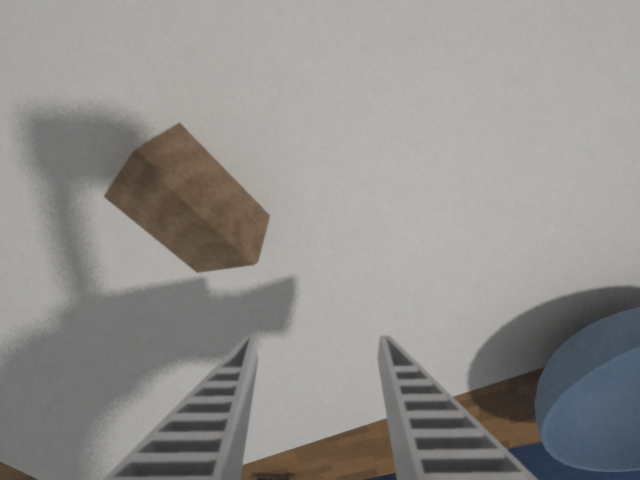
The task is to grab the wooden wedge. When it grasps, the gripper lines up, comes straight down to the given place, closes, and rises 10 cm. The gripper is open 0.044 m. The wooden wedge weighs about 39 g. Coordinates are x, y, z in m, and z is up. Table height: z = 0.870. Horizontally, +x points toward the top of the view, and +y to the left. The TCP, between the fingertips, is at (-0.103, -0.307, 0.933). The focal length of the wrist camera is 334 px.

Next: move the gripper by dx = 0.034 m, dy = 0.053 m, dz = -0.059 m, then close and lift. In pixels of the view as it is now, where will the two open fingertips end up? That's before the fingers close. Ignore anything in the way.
(154, 196) and (250, 196)

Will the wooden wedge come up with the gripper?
No

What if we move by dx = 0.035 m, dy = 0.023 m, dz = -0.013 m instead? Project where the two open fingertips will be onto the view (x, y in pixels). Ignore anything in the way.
(183, 245) and (313, 244)

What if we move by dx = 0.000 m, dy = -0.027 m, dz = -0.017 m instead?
(330, 314) and (439, 314)

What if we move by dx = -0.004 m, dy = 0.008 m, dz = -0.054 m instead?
(258, 268) and (345, 267)

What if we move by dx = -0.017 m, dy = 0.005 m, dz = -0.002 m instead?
(247, 374) and (360, 372)
